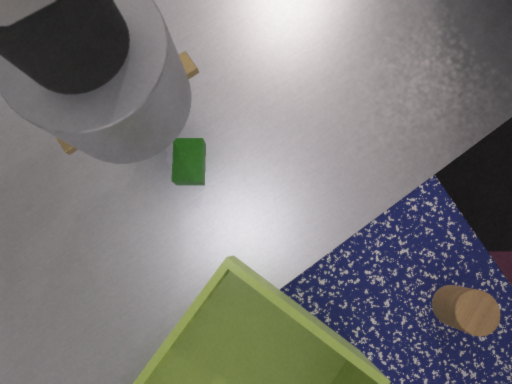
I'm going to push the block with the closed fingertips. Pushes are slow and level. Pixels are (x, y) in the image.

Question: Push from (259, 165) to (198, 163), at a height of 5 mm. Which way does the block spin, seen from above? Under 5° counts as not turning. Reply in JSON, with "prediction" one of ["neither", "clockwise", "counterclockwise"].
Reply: {"prediction": "neither"}
